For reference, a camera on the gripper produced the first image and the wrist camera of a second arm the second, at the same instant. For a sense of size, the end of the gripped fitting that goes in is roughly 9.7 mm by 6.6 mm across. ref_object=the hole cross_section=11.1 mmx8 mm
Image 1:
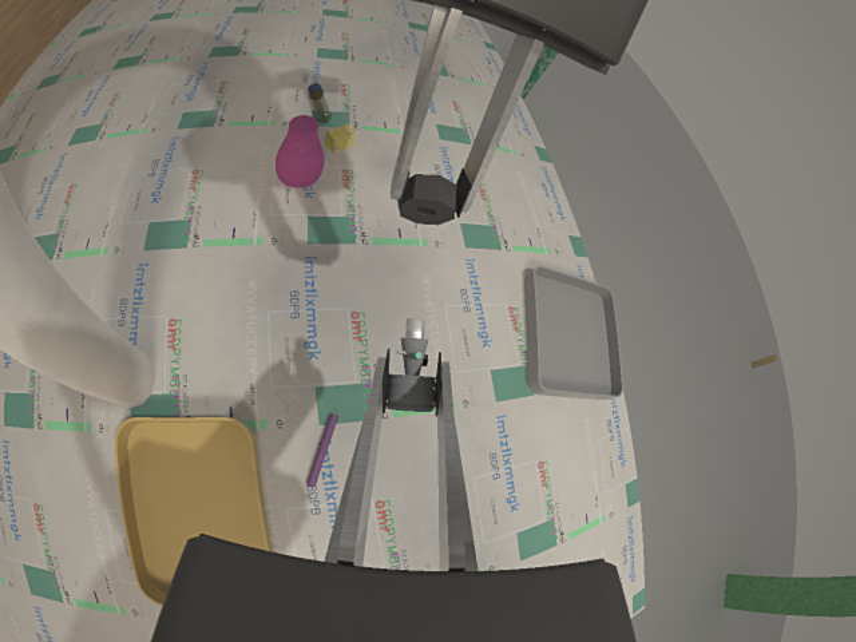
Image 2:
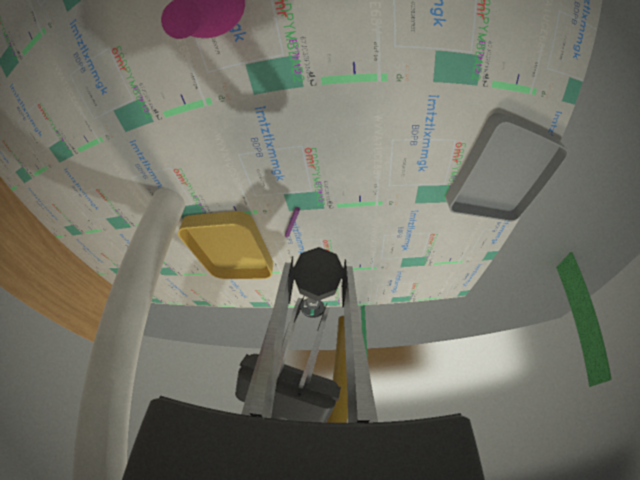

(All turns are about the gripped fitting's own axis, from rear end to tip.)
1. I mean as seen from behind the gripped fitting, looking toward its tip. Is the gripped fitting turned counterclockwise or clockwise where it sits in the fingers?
Clockwise
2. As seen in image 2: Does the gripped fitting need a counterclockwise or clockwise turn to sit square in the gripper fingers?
Clockwise
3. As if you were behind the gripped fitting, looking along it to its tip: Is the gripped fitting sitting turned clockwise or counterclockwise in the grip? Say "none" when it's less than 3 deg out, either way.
Clockwise
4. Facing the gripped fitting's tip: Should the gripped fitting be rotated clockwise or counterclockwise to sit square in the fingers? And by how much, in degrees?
Clockwise, 14 deg
